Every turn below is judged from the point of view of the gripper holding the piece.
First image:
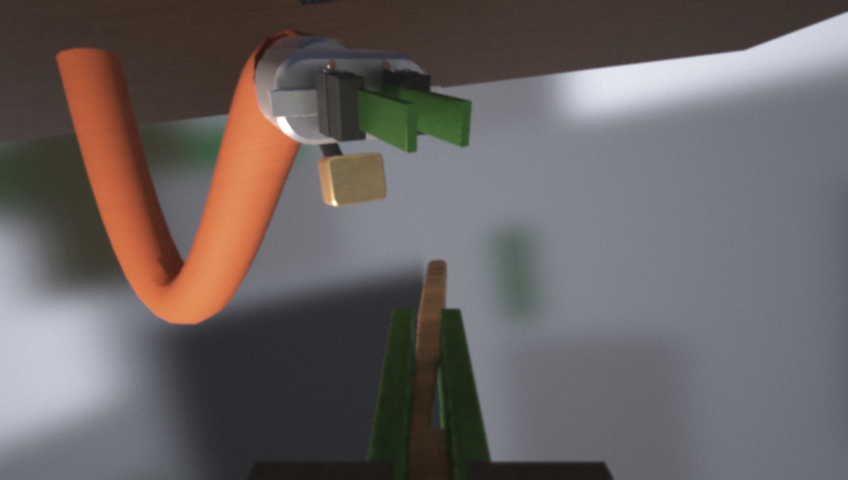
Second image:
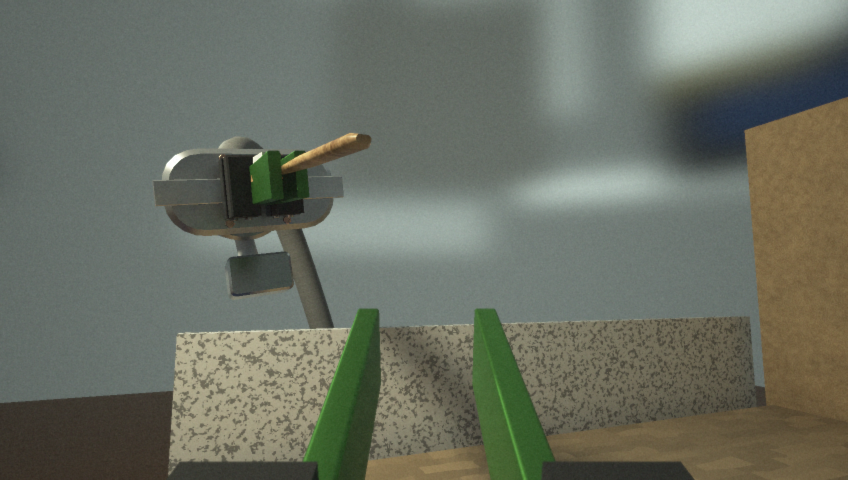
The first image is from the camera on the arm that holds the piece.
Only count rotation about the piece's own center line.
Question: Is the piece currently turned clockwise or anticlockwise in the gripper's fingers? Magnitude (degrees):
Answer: 5 degrees anticlockwise

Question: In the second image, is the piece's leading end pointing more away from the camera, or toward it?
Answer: toward

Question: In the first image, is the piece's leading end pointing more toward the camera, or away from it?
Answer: away
